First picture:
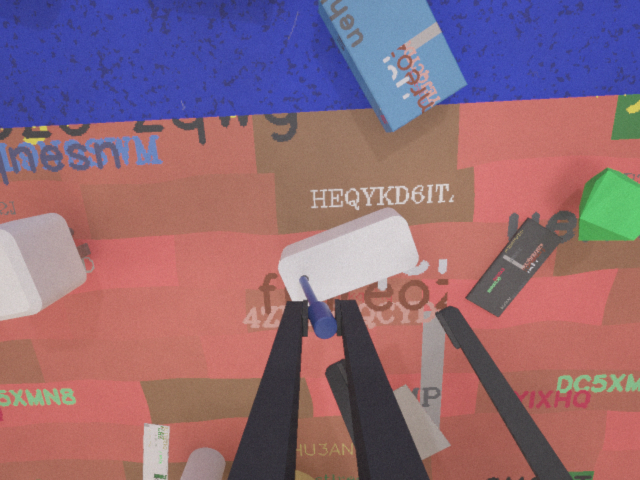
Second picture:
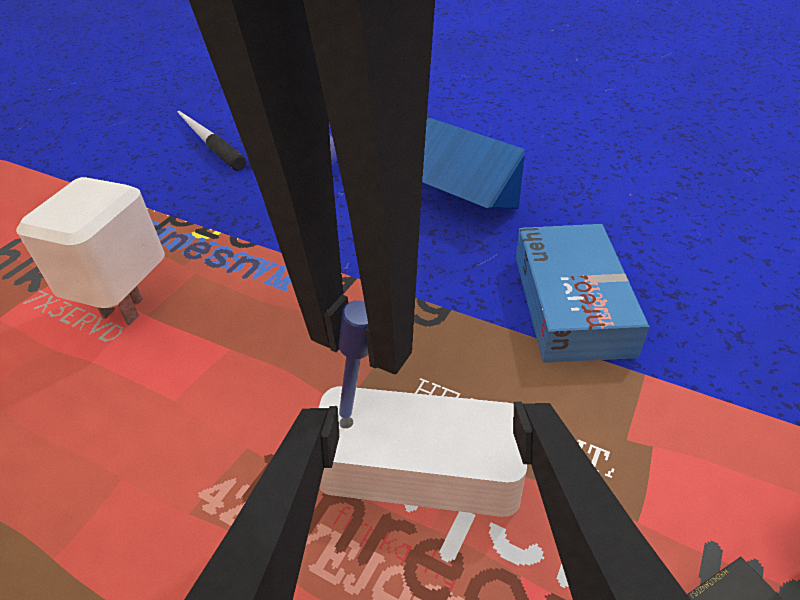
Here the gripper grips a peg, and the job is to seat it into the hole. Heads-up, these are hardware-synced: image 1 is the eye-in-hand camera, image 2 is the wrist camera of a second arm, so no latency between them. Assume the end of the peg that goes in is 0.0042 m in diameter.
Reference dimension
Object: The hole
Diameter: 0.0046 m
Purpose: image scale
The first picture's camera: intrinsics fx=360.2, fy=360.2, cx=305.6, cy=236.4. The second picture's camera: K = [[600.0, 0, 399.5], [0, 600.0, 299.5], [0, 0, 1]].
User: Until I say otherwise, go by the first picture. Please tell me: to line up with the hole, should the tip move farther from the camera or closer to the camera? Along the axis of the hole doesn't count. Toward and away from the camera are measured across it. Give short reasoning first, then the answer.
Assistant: The first picture: tip at [302, 279], hole at [304, 279]
The second picture: tip at [345, 413], hole at [346, 422]
Let g be the gap along the axis, d the offset away from the first picture's camera, and s the offset to the right in the first picture
s ≈ -0.7 mm
In the first picture it looks 0.4 mm out along the axis: 0.38 g + 0.92 d + 0.01 s = 0.4
In the second picture it looks 2.8 mm out along the axis: 0.59 g - 0.54 d - 0.6 s = 2.8
Solving: g = 3.2 mm, d = -0.9 mm
Answer: Farther

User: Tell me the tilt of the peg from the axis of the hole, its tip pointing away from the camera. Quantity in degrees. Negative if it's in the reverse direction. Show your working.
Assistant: Tip at [302, 279]
30 mm back along its center line: [315, 306]
If it were straight, that would be at [300, 308]
The difference has a component of 2.7 px closer to the camera
At about 2.23 px/mm, that's 2.7 / 2.23 = 1.2 mm
Its rear end leans asin(1.2 / 30) = 2° that way, so its tip points farther from the camera
Answer: 2

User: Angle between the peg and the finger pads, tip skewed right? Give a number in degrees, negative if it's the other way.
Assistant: -12

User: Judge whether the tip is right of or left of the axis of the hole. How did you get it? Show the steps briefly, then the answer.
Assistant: Tip at [302, 279], hole at [304, 279]
Gap along the axis ≈ 3.3 mm
Pushed straight in, it lands at [303, 277]
Its miss has a component of 1.5 px left
Scale that way ≈ 2.02 px/mm
Offset = 1.5 / 2.02 = 0.7 mm
Answer: Left

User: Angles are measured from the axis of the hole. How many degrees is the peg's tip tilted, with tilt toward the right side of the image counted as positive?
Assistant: -12°

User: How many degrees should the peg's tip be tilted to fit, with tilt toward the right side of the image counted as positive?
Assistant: 12°

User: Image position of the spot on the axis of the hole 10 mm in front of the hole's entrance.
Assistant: [303, 287]

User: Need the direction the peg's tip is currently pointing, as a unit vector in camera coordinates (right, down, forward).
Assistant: [-0.18, -0.24, 0.95]

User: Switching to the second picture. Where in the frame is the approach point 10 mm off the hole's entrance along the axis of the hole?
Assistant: [342, 403]

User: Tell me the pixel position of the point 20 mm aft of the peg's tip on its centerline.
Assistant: [350, 377]

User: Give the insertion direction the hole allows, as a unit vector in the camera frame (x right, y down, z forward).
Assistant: [0.04, 0.73, 0.68]

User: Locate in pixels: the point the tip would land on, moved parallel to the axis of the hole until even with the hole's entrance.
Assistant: [346, 419]

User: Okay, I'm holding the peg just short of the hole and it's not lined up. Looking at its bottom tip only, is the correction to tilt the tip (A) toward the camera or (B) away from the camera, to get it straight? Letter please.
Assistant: A

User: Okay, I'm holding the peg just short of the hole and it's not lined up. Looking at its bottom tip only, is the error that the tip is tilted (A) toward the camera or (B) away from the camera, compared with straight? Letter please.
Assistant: B
